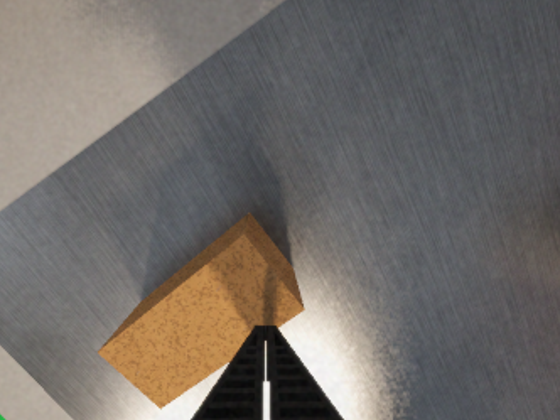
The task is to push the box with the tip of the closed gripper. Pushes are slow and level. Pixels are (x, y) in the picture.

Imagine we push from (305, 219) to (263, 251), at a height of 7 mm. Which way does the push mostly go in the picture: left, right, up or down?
left

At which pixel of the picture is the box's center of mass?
(207, 305)

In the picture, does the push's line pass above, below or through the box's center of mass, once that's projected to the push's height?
Through it

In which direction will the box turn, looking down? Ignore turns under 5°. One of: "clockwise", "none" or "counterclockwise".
none
